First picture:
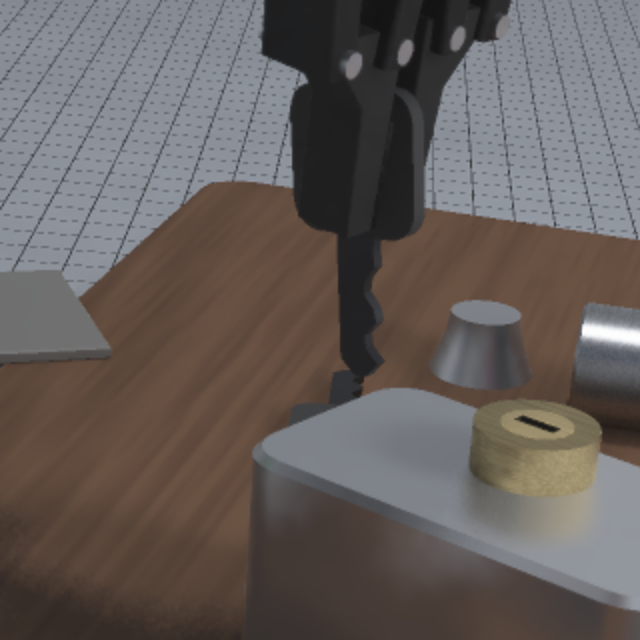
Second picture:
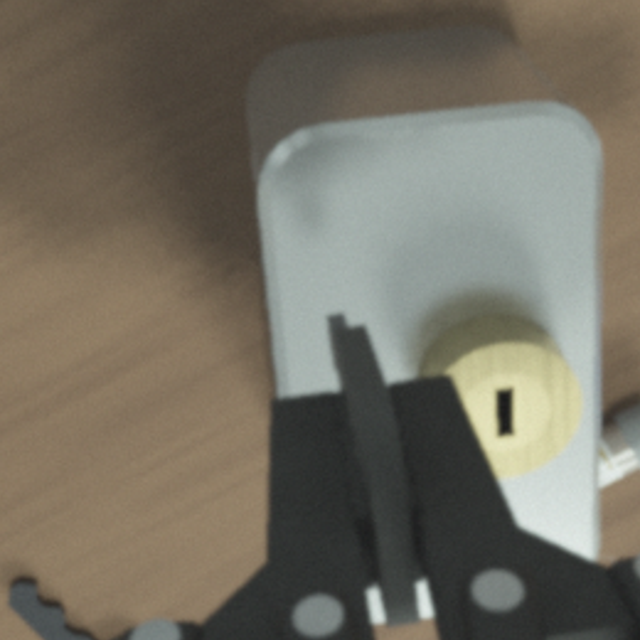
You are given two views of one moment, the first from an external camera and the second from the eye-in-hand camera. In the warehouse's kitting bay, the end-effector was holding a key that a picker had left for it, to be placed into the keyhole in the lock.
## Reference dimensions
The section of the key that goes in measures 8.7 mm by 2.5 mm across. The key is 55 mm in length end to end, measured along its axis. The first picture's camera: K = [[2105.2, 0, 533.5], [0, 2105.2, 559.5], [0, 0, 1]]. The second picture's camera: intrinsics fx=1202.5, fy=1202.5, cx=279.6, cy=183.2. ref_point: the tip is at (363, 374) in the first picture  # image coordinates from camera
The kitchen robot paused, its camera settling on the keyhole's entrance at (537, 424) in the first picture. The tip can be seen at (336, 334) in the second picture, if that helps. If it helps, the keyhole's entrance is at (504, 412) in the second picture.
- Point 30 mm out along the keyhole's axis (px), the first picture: (554, 279)
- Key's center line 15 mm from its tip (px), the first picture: (361, 297)
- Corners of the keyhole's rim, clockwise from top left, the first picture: (513, 419), (522, 415), (561, 429), (552, 433)
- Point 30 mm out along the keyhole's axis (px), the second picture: (556, 530)
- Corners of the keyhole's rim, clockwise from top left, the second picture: (494, 388), (514, 386), (515, 436), (495, 438)
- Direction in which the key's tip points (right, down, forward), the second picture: [-0.06, -0.25, 0.97]
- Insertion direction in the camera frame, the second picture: [-0.07, -0.37, 0.93]
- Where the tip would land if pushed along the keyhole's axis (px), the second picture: (329, 301)
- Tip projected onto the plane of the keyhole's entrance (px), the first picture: (359, 424)

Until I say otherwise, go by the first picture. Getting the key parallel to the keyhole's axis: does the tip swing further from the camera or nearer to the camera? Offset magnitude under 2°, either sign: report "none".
Further

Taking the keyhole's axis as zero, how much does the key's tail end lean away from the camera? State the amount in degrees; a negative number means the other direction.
4.4

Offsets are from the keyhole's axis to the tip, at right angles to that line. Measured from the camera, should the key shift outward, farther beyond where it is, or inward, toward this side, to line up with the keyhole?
Outward

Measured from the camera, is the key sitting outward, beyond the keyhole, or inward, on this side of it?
Inward

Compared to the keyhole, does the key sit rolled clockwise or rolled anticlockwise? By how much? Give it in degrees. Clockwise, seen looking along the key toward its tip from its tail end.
2.3° anticlockwise

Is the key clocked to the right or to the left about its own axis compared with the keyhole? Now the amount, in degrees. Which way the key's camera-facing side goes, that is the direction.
2.3° right

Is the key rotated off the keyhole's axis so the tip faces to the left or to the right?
Right

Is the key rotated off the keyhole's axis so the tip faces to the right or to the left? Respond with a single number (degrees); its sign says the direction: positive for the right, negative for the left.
6.0

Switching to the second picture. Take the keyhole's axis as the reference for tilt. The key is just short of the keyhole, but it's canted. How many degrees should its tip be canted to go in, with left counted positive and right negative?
-2.1°

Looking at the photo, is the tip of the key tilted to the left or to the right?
To the left.
